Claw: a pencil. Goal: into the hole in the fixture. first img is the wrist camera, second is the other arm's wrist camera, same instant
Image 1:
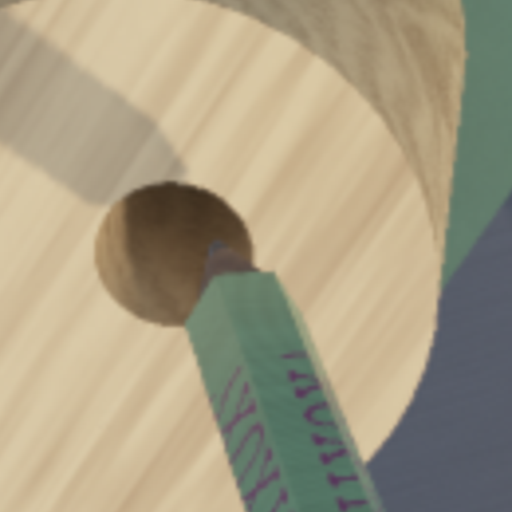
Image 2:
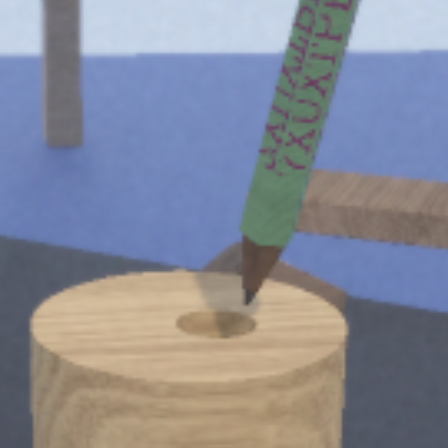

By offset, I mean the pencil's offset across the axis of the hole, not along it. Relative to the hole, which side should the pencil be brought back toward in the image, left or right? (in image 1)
Left
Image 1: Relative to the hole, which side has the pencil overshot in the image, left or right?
Right
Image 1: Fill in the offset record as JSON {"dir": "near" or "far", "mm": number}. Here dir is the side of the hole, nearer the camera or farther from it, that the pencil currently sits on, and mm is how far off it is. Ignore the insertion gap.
{"dir": "near", "mm": 4.0}
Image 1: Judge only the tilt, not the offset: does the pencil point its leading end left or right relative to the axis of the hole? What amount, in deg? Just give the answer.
Left, 16 degrees
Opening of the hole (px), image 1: (174, 255)
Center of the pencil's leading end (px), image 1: (216, 246)
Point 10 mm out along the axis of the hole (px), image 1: (157, 306)
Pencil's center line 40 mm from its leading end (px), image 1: (300, 474)
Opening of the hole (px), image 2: (216, 323)
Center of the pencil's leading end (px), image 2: (246, 304)
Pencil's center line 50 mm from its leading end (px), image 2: (319, 38)
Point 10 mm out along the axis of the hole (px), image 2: (217, 269)
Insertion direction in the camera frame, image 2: [-0.02, 0.95, 0.31]
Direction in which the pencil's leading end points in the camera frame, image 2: [-0.22, 0.85, 0.48]
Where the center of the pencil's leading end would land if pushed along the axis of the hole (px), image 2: (245, 326)
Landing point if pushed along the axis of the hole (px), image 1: (222, 226)
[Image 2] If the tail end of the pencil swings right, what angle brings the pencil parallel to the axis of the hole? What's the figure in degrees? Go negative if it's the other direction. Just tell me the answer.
-12
